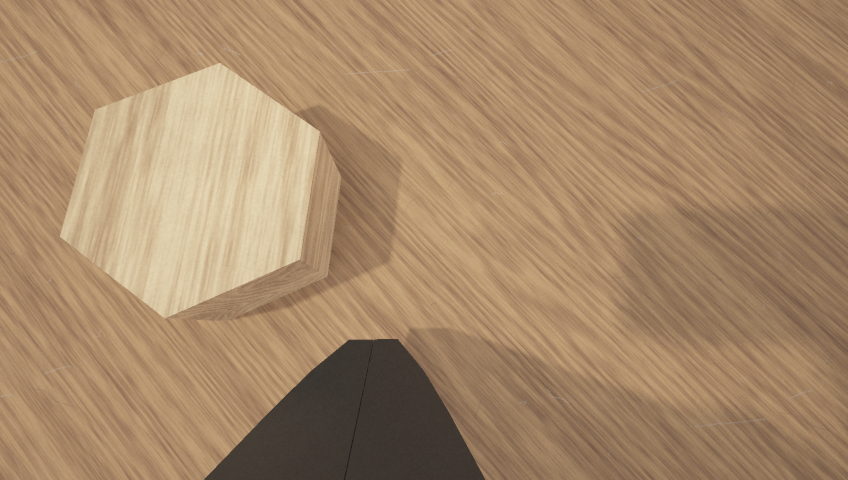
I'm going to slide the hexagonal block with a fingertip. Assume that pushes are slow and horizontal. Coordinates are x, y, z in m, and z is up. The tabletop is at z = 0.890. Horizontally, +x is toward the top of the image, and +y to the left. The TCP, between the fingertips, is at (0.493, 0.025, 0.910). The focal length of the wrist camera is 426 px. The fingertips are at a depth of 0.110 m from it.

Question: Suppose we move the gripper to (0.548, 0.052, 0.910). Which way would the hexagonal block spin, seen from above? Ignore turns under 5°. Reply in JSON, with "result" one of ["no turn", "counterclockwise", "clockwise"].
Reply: {"result": "counterclockwise"}
